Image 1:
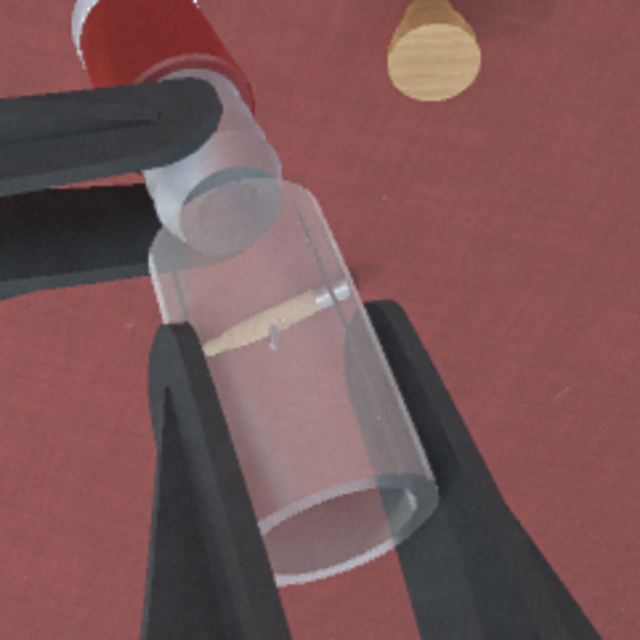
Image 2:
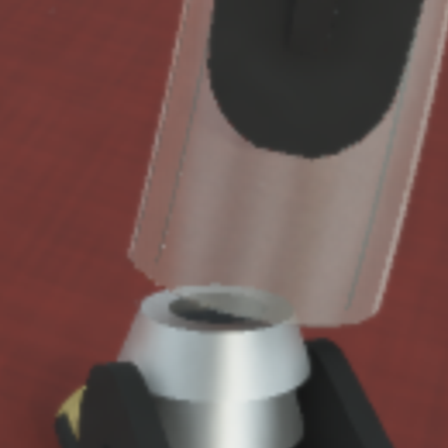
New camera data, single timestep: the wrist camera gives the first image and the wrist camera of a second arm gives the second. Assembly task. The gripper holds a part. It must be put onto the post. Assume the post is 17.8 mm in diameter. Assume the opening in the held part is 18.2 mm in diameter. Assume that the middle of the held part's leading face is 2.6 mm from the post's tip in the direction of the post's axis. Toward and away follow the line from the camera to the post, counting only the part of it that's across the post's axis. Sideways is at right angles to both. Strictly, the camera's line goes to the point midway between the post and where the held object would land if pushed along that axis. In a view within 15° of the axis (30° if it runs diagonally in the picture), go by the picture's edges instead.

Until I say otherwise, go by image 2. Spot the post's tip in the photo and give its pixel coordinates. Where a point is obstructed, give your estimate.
[217, 307]

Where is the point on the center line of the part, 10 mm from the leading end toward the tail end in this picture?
[281, 172]

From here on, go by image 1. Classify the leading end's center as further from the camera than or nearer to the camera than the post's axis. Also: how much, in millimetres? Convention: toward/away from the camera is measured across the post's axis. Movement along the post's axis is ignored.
3.0 mm further

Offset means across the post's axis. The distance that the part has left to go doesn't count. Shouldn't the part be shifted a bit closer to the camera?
Yes

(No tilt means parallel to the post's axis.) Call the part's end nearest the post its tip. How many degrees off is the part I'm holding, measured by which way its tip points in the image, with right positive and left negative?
4°

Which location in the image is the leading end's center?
[235, 242]

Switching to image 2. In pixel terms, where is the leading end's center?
[254, 279]

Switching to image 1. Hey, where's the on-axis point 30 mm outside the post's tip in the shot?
[304, 363]

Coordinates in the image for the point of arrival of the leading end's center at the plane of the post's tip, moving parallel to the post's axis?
[230, 230]

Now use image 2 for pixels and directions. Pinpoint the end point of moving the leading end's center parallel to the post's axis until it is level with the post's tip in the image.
[252, 307]

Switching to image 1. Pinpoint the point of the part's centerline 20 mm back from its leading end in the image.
[278, 363]

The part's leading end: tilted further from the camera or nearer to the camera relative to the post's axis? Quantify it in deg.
10° nearer

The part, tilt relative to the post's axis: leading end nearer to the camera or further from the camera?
nearer

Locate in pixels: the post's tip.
[230, 211]
